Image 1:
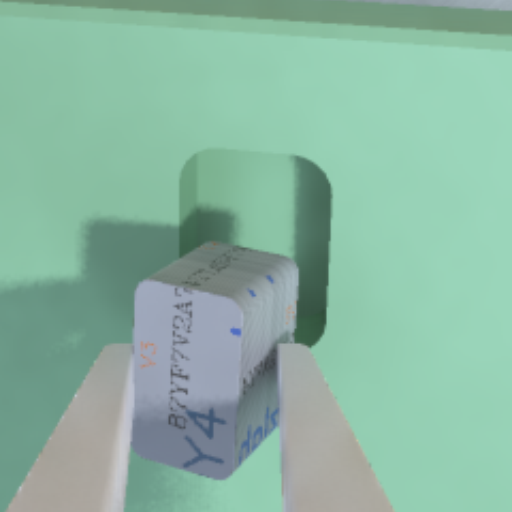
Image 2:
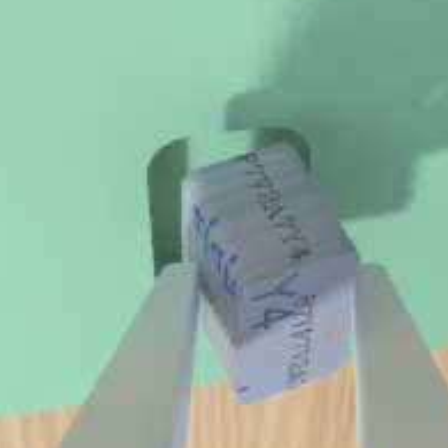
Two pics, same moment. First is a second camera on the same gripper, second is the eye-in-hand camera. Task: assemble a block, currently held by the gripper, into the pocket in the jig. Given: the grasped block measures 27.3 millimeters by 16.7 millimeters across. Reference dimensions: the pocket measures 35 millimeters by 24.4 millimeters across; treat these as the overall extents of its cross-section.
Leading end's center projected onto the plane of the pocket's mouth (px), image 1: (255, 302)
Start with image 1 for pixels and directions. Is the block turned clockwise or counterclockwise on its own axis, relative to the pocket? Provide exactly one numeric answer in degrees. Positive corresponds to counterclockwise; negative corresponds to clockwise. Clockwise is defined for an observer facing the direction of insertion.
0
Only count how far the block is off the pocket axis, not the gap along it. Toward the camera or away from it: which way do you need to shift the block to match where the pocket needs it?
Toward
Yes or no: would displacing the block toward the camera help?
Yes
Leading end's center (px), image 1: (244, 331)
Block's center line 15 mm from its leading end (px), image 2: (280, 300)
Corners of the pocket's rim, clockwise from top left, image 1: (179, 144), (334, 158), (324, 357), (179, 339)
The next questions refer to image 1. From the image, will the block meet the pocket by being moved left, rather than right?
Yes
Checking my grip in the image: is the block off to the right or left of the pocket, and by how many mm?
Right, 3.4 mm
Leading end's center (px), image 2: (236, 220)
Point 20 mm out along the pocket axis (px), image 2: (254, 317)
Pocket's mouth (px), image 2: (231, 220)
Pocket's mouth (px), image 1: (253, 253)
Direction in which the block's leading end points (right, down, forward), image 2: [-0.42, -0.62, 0.66]
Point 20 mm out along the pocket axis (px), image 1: (226, 313)
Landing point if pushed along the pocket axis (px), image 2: (226, 177)
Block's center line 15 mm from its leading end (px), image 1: (201, 366)
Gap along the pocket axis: 9.4 mm
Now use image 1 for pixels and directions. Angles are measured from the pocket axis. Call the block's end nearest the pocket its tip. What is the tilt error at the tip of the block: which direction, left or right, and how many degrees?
Right, 15°
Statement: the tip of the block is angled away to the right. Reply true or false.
true
